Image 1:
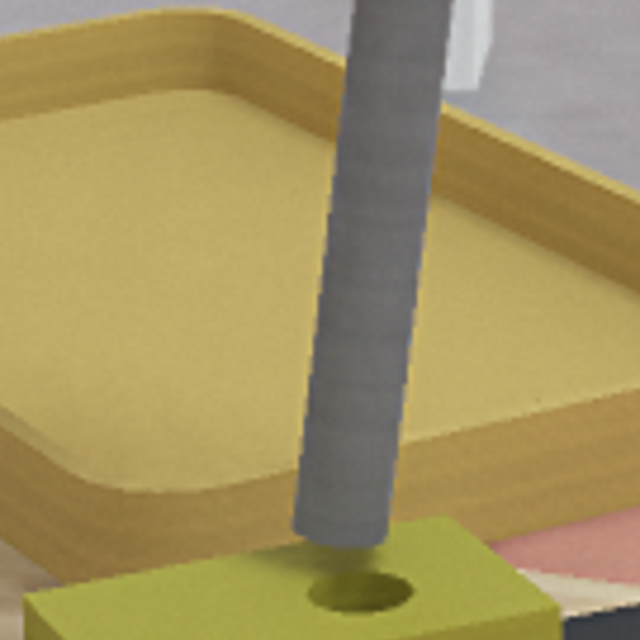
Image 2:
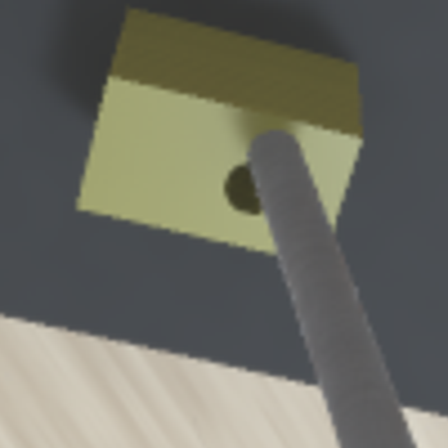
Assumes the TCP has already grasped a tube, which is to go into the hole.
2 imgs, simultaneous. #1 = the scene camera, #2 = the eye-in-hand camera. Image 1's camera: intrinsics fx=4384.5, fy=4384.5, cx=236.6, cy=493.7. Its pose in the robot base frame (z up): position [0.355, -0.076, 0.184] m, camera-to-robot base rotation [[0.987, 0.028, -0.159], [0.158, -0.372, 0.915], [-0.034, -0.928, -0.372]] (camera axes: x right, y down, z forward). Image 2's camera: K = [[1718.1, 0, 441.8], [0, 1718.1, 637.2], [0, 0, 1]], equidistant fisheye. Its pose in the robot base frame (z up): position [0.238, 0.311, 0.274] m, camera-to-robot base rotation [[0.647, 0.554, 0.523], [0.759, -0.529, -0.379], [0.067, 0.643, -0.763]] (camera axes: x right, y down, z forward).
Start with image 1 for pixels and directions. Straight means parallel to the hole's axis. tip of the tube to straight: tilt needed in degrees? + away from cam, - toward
+5°
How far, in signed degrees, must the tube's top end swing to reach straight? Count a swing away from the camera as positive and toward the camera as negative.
-5°
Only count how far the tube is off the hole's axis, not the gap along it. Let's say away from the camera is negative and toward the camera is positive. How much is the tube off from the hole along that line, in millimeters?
-6.8 mm
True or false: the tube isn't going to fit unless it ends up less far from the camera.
True
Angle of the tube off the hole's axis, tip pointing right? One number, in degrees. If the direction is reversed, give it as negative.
-8
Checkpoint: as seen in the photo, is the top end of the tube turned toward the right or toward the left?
right
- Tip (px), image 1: (339, 532)
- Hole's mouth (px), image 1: (360, 592)
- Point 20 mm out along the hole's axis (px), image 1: (354, 351)
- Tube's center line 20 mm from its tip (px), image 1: (368, 289)
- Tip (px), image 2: (274, 154)
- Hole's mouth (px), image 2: (253, 188)
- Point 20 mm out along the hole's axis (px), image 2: (249, 251)
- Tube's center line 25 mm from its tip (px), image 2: (303, 236)
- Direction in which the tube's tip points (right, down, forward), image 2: [-0.23, -0.65, 0.73]
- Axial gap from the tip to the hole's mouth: 2.3 mm
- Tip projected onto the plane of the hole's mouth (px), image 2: (274, 148)
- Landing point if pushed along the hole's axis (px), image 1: (339, 559)
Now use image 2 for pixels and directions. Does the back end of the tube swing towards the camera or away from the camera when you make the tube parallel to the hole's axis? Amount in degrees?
1° towards
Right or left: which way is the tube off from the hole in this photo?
It's off to the right.
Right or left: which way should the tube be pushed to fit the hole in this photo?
It should be pushed to the left.
